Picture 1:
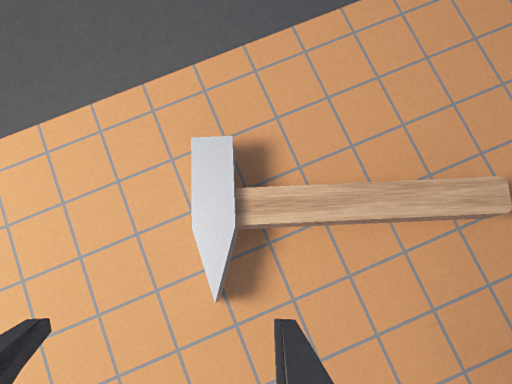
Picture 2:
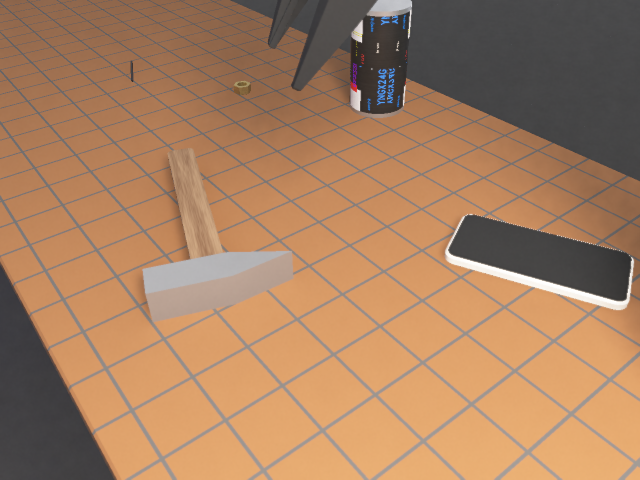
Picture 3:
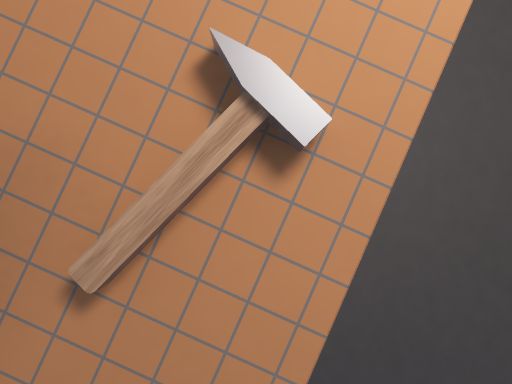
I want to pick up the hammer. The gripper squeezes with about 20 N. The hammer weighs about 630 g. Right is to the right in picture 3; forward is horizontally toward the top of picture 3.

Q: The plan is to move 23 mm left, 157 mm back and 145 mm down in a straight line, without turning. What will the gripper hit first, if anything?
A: Nothing
